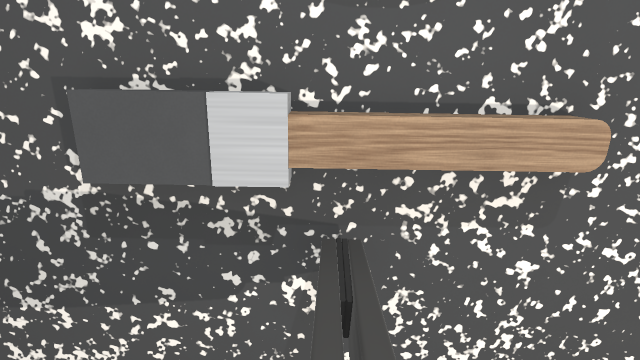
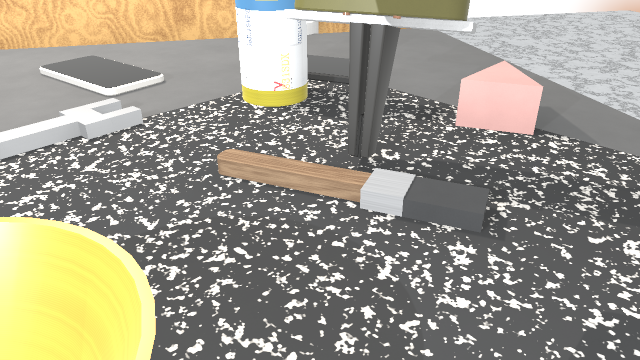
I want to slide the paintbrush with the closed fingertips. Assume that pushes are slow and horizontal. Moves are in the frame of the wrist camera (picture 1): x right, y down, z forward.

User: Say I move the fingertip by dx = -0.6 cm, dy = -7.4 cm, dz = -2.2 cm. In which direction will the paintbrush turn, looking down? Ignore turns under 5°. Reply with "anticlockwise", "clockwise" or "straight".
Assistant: anticlockwise

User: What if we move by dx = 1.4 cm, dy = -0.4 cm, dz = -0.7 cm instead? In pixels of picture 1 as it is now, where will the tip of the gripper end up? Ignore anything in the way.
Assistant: [379, 247]
